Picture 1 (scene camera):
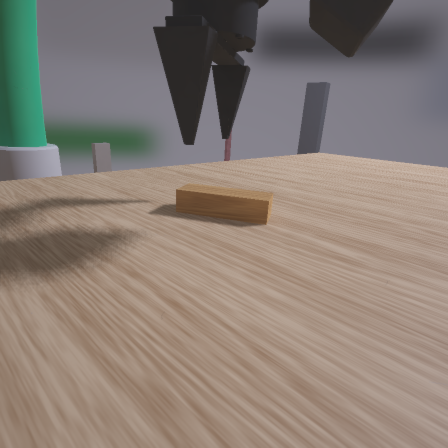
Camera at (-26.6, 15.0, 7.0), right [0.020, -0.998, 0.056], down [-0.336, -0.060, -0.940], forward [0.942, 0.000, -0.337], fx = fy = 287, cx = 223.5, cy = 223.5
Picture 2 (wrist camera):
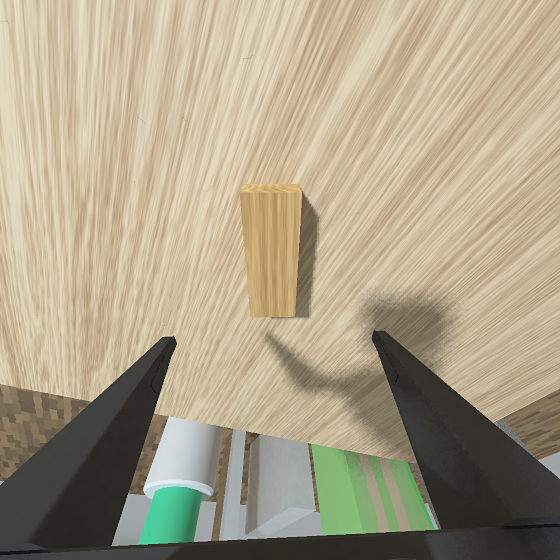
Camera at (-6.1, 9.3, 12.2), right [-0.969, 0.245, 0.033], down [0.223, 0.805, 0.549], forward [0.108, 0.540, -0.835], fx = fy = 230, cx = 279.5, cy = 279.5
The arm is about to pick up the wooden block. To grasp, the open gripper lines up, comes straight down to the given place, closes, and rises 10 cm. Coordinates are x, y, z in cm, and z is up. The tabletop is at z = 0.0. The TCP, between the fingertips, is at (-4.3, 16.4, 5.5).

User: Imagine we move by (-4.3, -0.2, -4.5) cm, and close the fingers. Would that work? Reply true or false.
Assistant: false
